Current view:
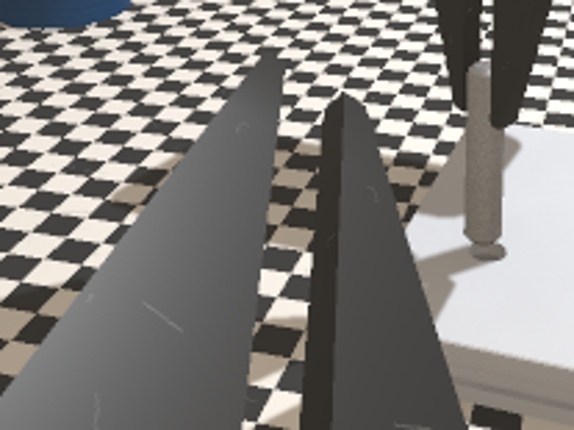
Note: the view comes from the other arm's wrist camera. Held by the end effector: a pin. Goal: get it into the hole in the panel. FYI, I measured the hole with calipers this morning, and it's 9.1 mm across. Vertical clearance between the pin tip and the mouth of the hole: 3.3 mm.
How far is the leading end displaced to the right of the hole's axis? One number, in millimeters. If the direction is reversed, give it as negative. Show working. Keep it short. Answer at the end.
Leading end at (482, 239), hole at (487, 251)
Gap along the axis ≈ 3.3 mm
Pushed straight in, it lands at (481, 251)
Its miss has a component of 5.5 px to the left
Scale that way ≈ 4.28 px/mm
Offset = 5.5 / 4.28 = 1.3 mm
Answer: -1.3

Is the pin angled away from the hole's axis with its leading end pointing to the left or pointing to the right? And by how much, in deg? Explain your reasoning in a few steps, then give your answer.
Leading end at (482, 239)
30 mm back along its center line: (485, 115)
If it were straight, that would be at (487, 120)
The difference has a component of 1.5 px to the left
At about 4.39 px/mm, that's 1.5 / 4.39 = 0.3 mm
Its upper end leans asin(0.3 / 30) = 1° that way, so its leading end points to the right
Answer: 1 degree right

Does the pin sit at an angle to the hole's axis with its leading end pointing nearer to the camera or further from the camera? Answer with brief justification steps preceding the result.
If it were straight, the pin would be seen about 59° from end-on
It's seen about 65° from end-on
Its upper end leans 65 - 59 = 6° further from the camera, so its leading end points nearer to the camera
Answer: nearer
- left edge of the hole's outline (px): (468, 249)
